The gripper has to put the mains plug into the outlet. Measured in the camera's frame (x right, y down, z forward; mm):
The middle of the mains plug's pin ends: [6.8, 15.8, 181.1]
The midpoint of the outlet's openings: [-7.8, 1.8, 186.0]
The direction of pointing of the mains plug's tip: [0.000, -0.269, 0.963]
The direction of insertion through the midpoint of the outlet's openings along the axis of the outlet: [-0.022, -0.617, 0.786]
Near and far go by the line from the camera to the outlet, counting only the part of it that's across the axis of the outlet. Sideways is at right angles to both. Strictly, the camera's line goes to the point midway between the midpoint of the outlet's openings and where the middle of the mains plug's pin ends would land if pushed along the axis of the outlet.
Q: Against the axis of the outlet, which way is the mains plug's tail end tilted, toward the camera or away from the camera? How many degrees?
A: 23° toward

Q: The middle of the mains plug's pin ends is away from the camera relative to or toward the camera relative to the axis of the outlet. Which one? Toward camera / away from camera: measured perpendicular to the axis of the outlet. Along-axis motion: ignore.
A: away

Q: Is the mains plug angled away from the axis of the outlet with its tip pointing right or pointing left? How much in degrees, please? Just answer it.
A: 1° right

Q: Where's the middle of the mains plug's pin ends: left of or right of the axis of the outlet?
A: right
